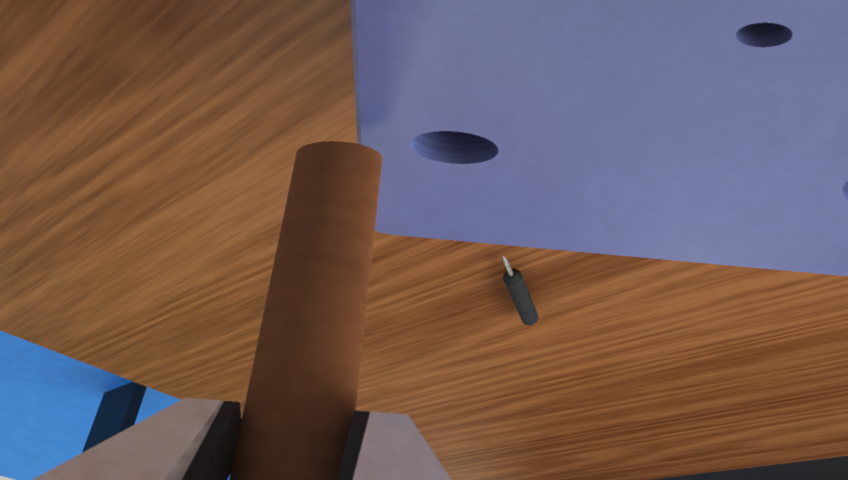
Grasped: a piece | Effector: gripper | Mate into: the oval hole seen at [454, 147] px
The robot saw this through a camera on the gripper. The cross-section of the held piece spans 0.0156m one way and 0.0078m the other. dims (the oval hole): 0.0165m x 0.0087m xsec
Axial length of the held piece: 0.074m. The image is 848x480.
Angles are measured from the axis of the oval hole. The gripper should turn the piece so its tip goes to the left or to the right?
So the tip goes to the right.
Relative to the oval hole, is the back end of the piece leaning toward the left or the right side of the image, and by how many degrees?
Toward the right side, 2 degrees
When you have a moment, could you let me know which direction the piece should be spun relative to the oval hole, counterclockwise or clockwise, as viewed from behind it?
Clockwise
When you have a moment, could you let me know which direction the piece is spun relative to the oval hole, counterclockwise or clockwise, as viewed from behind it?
Counterclockwise
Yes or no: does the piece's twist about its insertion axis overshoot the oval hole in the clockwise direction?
No
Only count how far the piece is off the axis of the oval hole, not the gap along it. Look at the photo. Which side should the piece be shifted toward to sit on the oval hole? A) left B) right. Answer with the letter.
B
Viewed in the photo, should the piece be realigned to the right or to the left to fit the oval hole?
Right
